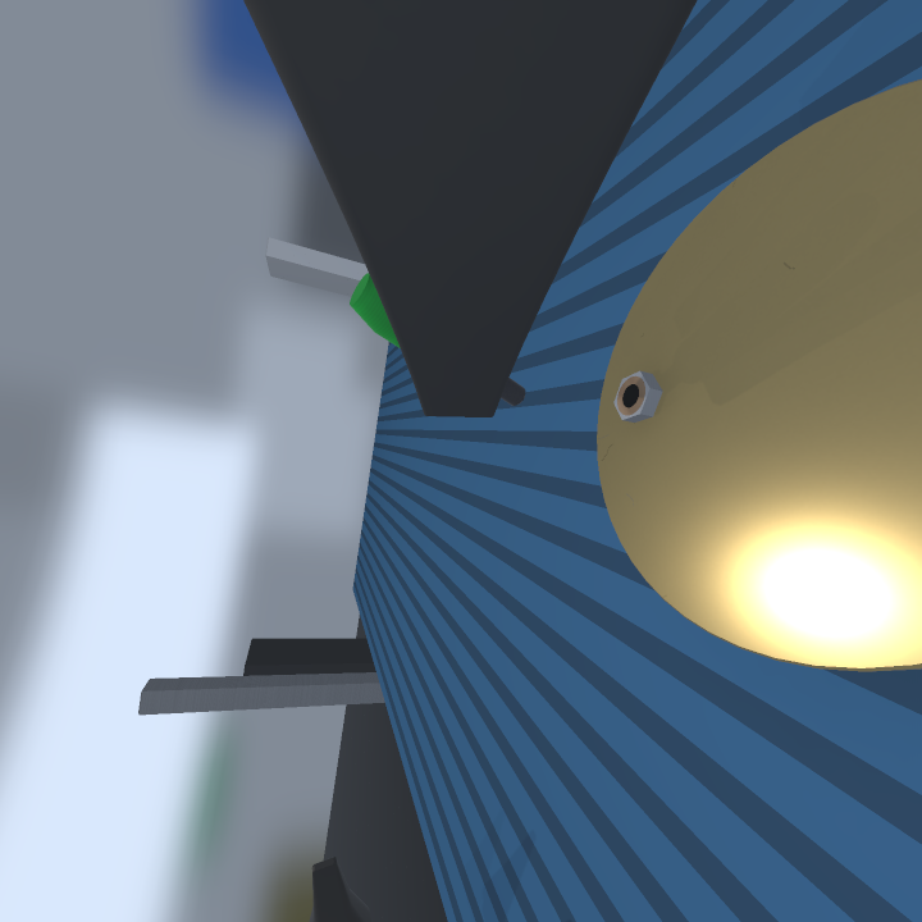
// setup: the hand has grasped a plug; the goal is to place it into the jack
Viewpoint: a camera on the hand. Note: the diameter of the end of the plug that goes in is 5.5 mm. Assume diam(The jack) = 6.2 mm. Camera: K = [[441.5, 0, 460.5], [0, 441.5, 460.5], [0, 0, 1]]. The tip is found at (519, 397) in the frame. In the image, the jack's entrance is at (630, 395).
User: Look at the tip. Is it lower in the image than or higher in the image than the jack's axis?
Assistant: lower

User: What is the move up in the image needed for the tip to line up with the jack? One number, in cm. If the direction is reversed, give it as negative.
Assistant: +0.64

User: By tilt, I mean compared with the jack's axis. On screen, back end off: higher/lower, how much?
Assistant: Higher, 18°

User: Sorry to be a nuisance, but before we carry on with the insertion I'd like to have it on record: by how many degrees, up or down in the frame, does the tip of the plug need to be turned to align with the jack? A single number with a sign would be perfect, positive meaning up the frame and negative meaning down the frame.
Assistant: +18°

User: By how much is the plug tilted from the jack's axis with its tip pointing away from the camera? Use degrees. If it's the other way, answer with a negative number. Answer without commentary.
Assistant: +11

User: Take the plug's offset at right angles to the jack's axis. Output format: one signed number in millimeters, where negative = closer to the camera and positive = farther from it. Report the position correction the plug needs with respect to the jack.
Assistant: -9.1

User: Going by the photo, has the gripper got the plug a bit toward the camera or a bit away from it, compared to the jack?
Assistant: A bit away from the camera, 9.1 mm.
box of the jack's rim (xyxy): [622, 384, 639, 407]
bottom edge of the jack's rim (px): (627, 407)
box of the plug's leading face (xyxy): [514, 391, 525, 404]
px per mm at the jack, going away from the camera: 2.5
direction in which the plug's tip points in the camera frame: [0.75, 0.38, 0.54]
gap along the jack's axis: 2.65 cm
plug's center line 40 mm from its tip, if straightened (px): (365, 366)
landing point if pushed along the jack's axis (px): (603, 414)
